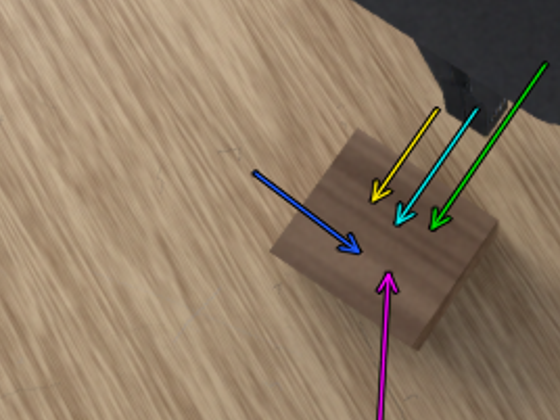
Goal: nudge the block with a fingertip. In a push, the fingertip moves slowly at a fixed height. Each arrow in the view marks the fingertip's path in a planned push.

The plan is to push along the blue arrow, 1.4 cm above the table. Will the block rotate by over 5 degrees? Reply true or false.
true
